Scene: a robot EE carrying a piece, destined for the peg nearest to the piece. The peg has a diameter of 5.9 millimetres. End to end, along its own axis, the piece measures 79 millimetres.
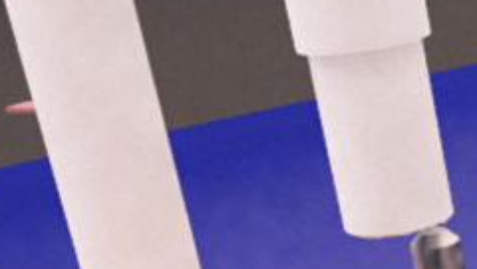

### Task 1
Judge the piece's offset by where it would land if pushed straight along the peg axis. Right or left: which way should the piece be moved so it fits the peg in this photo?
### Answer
right
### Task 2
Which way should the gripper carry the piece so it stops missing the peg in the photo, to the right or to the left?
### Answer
It should carry it to the right.
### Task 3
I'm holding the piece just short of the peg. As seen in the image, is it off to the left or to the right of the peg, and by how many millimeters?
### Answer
To the left, 4 mm
